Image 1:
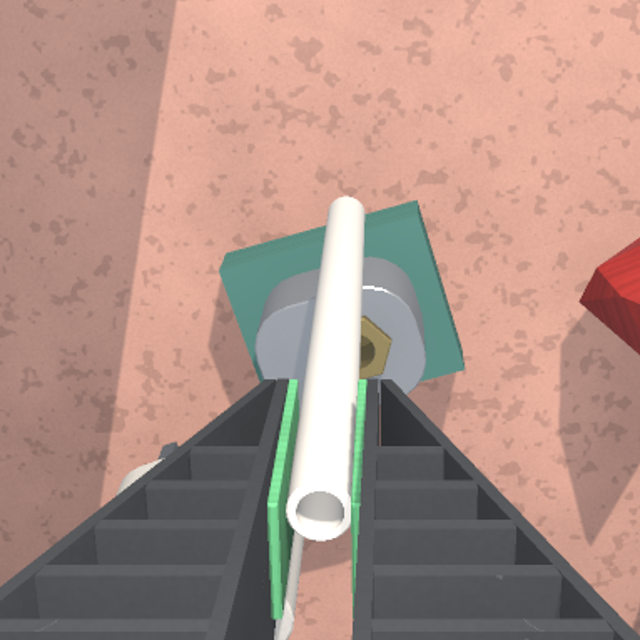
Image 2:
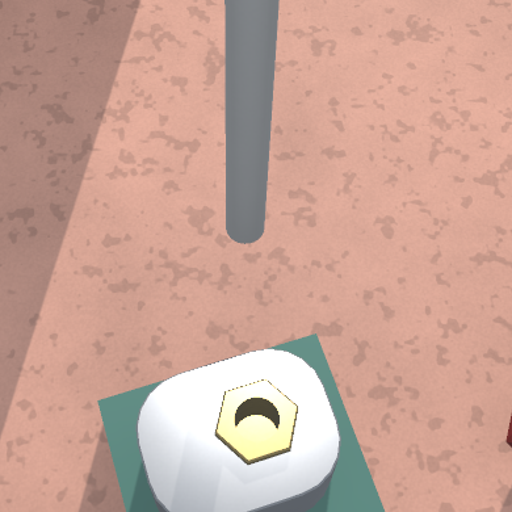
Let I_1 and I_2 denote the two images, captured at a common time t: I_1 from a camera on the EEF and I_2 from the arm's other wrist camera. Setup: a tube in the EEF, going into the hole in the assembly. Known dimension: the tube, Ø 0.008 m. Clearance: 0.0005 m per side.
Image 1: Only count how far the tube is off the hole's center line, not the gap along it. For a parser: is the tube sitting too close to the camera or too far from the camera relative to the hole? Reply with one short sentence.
It is too close to the camera.

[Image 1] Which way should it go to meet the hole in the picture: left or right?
Right

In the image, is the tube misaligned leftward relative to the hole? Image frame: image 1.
Yes

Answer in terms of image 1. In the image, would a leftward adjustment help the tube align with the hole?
No

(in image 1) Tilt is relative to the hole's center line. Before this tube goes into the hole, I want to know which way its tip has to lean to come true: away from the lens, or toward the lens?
Toward the lens

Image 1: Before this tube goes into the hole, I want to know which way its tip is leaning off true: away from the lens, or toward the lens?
Away from the lens
